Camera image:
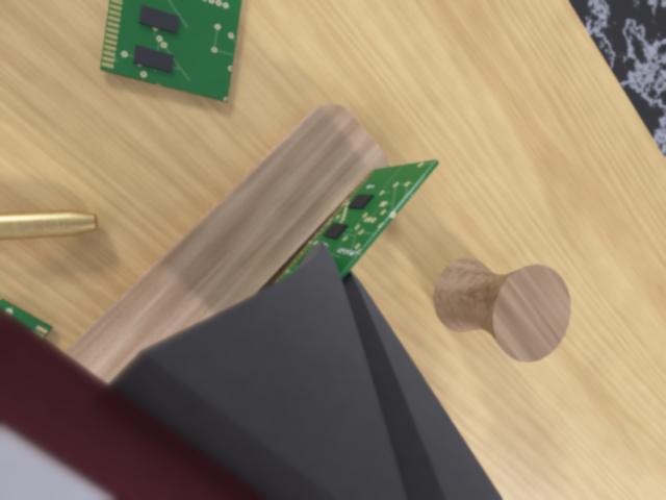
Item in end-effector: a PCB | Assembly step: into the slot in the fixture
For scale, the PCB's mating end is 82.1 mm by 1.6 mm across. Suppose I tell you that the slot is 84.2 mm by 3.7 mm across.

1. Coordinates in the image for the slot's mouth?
(300, 253)
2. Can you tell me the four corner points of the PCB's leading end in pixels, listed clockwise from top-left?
(369, 172), (371, 175), (239, 328), (235, 326)
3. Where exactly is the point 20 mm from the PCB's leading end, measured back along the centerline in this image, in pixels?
(324, 253)
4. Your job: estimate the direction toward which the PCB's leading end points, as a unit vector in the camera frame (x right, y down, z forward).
[-0.37, -0.11, 0.92]
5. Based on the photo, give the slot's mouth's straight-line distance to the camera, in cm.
15.9 cm
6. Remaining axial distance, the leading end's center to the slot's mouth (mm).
1.9 mm
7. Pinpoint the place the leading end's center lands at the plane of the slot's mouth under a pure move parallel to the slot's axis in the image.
(305, 247)
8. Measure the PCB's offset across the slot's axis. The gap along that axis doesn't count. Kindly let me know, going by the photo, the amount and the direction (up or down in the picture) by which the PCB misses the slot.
Up, 2.7 mm
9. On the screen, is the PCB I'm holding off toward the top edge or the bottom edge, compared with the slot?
top
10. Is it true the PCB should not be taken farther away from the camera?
Yes
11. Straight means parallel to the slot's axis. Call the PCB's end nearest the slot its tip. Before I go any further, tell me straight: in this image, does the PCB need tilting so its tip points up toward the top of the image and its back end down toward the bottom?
No
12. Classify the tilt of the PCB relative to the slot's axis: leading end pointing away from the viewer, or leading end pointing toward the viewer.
toward
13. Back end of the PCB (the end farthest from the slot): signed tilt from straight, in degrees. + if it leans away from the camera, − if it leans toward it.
3.3°
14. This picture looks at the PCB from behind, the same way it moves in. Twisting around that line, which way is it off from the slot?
Counterclockwise.
